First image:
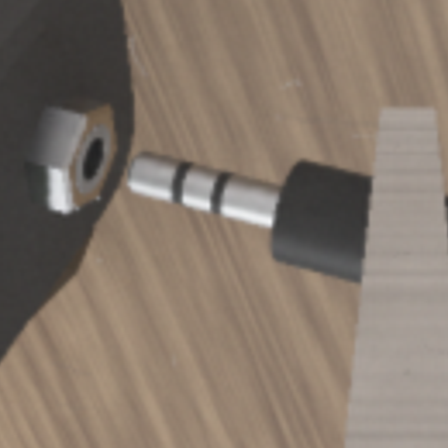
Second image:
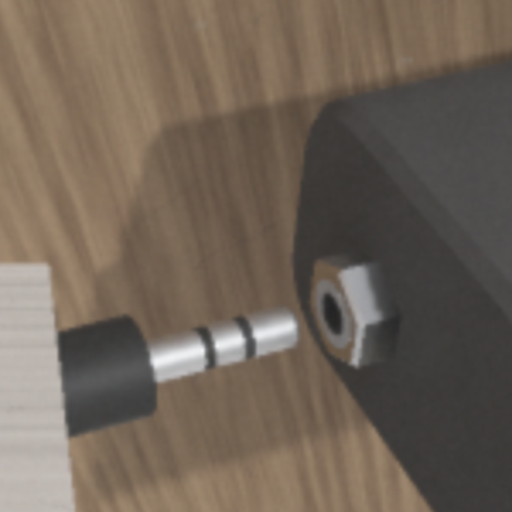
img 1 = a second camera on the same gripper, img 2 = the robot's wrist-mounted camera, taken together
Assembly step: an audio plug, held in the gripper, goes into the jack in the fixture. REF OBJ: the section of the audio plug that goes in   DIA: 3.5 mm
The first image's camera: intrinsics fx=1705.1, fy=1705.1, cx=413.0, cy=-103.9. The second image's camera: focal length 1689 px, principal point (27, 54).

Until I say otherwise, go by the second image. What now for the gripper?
It's lined up and straight, so guide it straight in.
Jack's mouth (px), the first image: (93, 159)
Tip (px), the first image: (133, 169)
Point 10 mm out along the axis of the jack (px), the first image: (202, 187)
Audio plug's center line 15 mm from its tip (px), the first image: (302, 213)
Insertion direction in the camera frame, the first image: [-0.94, -0.19, 0.27]
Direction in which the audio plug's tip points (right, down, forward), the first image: [-0.94, -0.19, 0.27]
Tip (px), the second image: (292, 324)
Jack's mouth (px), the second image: (332, 313)
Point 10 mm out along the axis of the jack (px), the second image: (224, 342)
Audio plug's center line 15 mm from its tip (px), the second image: (125, 368)
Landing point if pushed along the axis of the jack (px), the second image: (332, 314)
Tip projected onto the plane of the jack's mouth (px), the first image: (92, 159)
